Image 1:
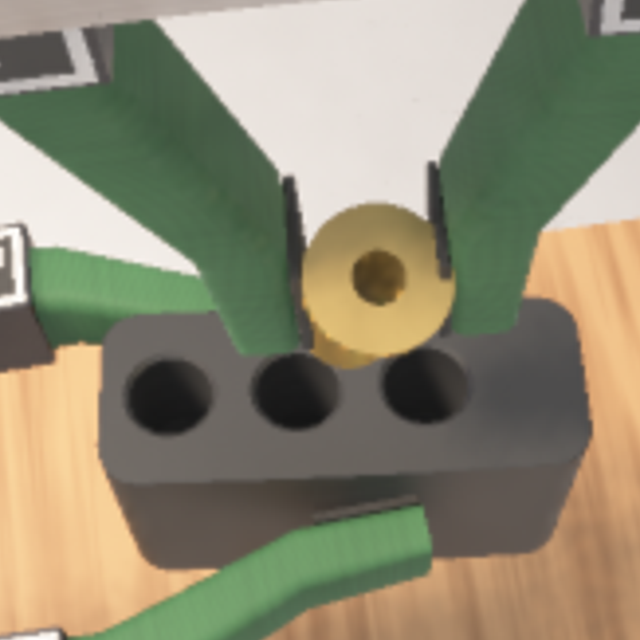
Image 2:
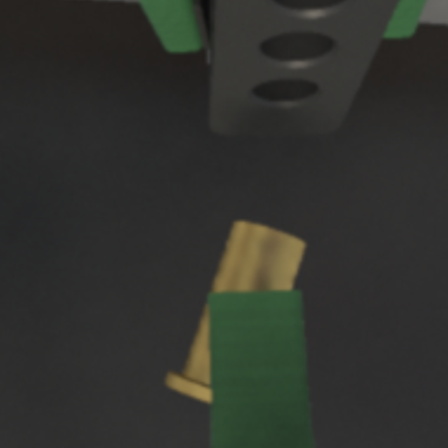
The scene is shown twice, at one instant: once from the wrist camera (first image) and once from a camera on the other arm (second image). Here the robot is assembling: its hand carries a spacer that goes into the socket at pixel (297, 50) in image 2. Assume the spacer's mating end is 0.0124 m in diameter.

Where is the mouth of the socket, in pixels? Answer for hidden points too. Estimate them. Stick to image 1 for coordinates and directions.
(297,388)
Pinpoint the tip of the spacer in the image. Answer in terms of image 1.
(348,320)
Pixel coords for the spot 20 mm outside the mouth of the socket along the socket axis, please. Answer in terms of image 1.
(292,324)
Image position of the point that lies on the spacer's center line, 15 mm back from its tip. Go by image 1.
(362,300)
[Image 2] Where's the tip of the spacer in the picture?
(269,234)
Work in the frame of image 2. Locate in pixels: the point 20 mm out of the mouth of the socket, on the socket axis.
(304,160)
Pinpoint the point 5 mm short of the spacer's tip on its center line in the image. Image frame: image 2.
(260,262)
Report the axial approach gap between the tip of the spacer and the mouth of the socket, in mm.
30.5
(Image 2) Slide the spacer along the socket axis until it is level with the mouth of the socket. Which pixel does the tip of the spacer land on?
(262,68)
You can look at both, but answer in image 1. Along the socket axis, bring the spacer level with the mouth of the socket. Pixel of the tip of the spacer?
(348,419)
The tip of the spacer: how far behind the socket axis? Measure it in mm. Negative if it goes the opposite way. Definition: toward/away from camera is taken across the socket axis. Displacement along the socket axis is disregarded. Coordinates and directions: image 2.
6.7
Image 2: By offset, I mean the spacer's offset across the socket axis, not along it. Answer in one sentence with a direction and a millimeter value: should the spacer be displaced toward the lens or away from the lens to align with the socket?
It should be displaced 6.7 mm toward the lens.
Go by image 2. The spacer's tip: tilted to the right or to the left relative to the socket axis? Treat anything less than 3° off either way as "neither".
right
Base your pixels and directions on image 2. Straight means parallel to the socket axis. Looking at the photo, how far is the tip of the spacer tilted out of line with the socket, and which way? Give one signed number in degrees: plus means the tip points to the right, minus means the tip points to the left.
20.5°
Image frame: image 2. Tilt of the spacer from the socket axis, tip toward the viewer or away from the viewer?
toward
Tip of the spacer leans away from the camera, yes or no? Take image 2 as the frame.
No
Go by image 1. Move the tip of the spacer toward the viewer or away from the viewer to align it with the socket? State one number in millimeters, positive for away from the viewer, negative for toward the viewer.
5.5
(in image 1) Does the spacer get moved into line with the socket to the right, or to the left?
left
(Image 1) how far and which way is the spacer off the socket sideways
7.4 mm right
